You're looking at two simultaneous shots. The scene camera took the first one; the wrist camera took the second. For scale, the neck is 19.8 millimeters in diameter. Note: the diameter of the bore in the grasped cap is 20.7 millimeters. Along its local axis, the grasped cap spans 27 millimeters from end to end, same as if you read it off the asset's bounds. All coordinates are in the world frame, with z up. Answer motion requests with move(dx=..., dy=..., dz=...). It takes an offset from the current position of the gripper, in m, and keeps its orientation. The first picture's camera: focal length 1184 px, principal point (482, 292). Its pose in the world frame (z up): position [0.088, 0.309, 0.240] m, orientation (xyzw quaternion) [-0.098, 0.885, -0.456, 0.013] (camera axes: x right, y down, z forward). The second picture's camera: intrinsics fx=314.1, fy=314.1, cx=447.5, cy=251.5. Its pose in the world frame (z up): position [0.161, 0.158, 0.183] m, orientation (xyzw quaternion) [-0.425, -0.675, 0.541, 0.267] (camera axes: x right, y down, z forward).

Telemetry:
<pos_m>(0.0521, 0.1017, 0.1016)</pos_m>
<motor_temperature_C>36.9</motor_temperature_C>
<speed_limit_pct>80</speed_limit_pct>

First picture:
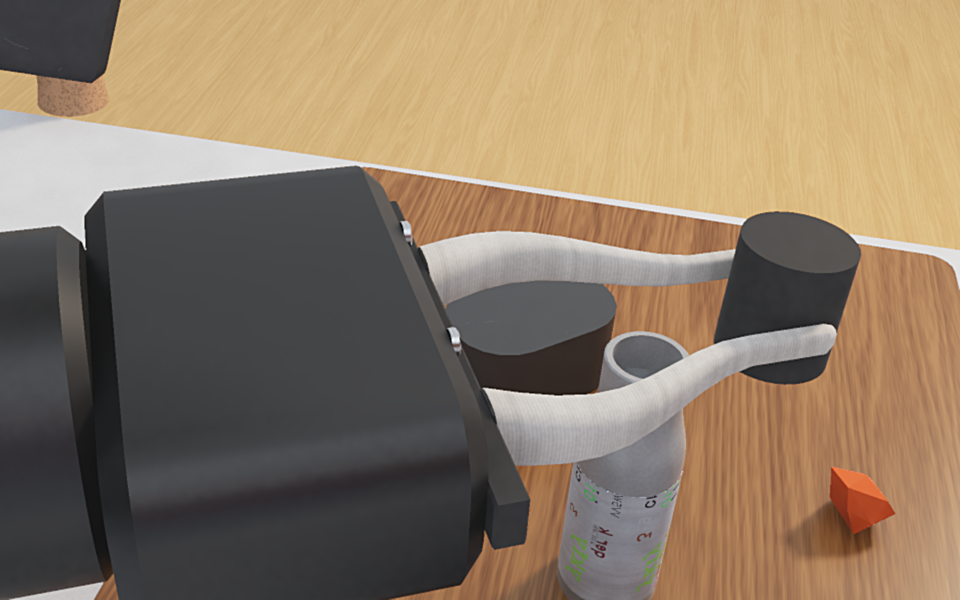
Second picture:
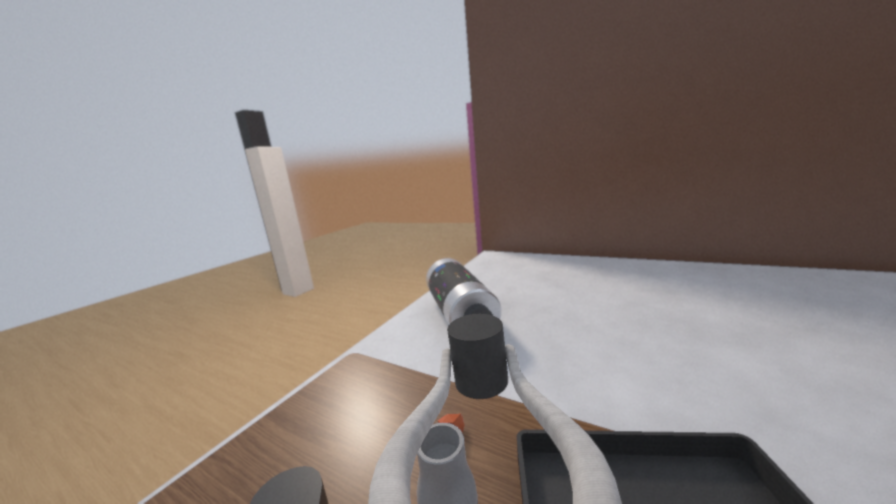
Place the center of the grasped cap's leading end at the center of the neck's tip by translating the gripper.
move(dx=0.0243, dy=-0.0089, dz=-0.0139)
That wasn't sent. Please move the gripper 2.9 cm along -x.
move(dx=-0.0290, dy=0.0000, dz=0.0000)
